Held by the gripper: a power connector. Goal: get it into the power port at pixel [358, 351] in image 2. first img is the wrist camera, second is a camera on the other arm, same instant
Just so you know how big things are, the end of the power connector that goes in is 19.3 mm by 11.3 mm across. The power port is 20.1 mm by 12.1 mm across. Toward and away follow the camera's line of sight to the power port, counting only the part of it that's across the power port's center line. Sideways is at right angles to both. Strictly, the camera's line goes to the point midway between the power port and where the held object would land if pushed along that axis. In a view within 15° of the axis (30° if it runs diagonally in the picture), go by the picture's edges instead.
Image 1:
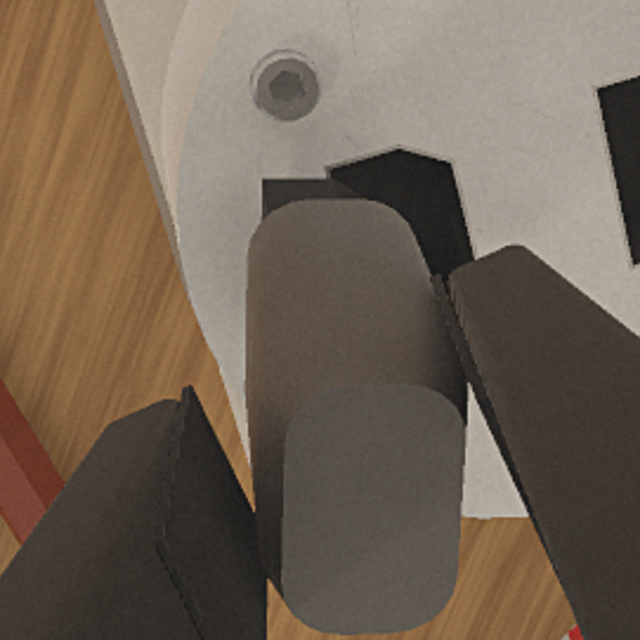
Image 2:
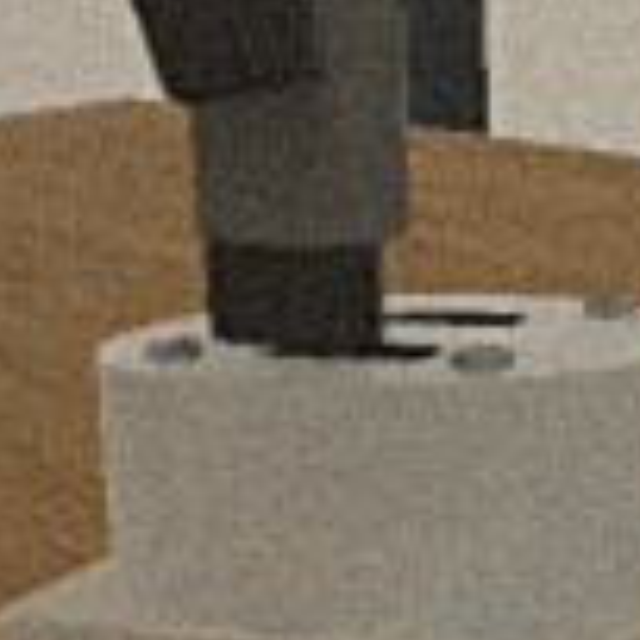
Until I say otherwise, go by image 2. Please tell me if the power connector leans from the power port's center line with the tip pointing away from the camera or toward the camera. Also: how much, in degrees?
4.1° away

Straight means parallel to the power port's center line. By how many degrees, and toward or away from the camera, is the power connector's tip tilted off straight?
4.1 degrees, away from the camera.

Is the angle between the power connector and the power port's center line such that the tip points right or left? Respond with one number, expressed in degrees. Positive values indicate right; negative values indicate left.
1.4

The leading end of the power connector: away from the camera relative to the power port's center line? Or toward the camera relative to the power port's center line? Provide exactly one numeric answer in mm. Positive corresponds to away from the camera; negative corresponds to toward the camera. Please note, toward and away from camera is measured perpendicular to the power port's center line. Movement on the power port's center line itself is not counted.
-8.3

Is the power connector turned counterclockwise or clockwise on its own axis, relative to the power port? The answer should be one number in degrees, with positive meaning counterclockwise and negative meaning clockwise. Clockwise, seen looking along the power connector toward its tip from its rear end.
-15.9
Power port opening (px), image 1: (410, 242)
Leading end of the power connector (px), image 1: (317, 268)
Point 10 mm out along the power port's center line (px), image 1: (433, 280)
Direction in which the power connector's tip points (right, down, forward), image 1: [-0.09, -0.29, 0.95]
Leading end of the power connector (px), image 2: (307, 339)
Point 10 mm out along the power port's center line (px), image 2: (355, 265)
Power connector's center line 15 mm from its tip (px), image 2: (300, 207)
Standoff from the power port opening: 2.8 mm
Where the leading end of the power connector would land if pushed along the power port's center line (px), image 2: (308, 364)
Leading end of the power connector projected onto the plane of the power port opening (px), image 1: (313, 258)
